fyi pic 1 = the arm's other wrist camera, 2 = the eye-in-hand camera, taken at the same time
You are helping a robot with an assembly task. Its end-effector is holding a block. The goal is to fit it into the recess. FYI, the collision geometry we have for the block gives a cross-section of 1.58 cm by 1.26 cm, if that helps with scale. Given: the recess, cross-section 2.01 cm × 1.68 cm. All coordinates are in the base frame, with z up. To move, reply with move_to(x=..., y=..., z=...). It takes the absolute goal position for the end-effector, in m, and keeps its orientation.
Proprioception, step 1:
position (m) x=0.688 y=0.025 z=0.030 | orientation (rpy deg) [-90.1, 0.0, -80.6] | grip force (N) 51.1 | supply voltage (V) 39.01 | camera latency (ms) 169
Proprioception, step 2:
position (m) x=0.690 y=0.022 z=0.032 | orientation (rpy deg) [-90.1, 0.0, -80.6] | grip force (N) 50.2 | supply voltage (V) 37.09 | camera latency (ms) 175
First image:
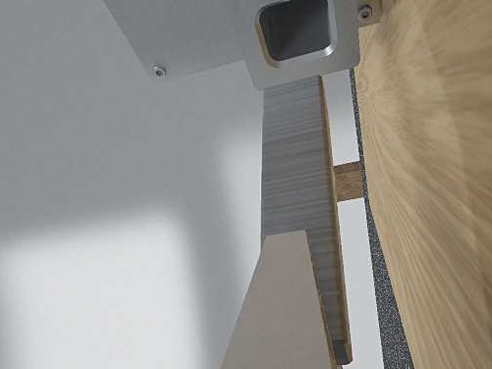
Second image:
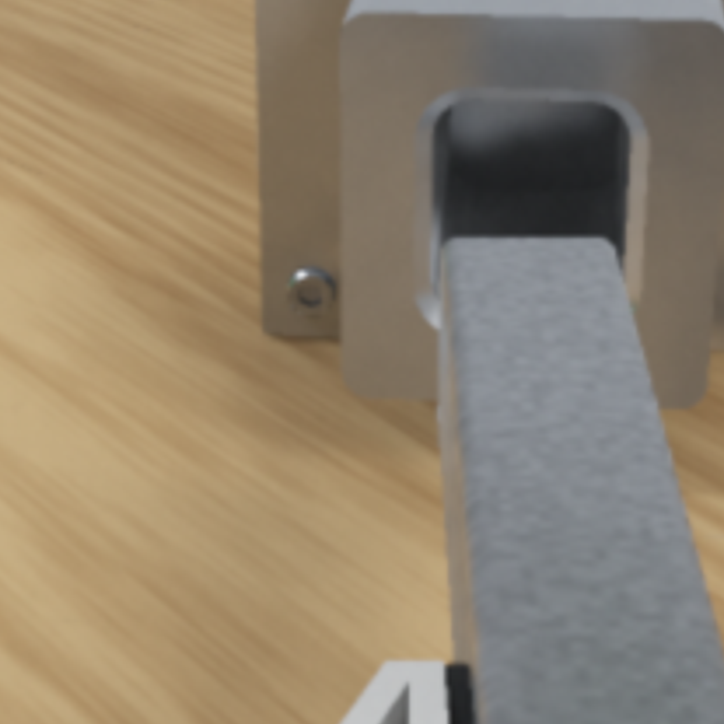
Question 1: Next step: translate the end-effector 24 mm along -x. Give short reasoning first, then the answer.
Now at x=0.690 y=0.022 z=0.032
Move by x=-0.024 y=0.000 z=0.000
x: 0.690 - 0.024 = 0.666
y: 0.022 + 0.000 = 0.022
z: 0.032 + 0.000 = 0.032
Answer: move_to(x=0.666, y=0.022, z=0.032)
